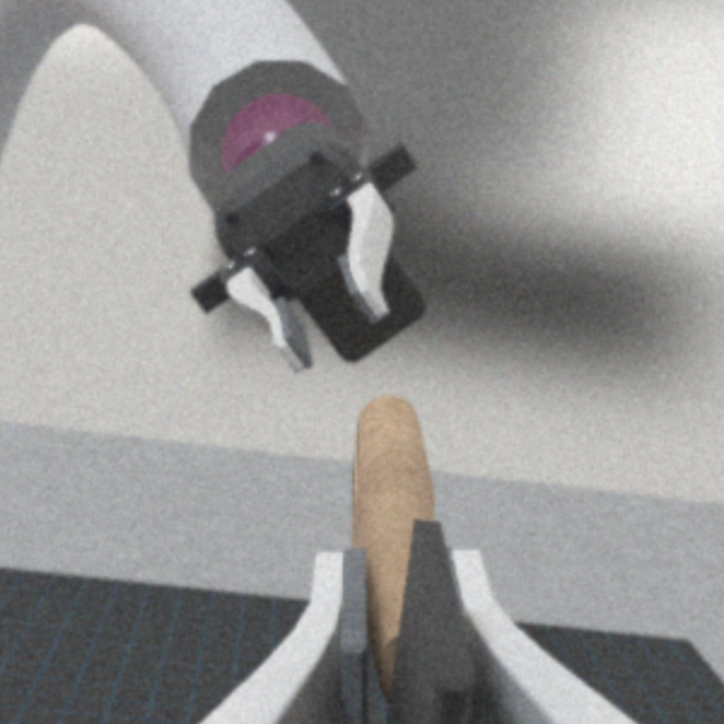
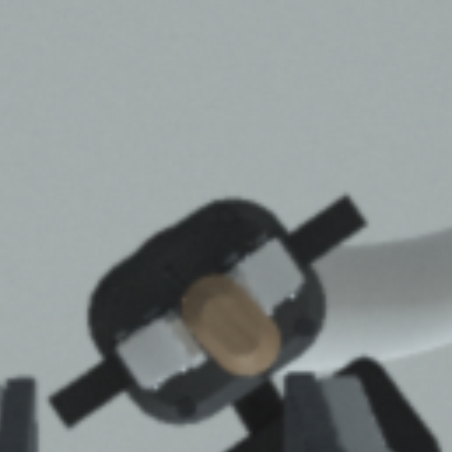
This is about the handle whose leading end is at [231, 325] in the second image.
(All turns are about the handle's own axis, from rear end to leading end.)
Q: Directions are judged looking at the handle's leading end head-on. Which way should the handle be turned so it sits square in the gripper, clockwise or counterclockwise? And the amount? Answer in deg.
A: 8° clockwise
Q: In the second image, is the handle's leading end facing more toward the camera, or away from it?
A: toward
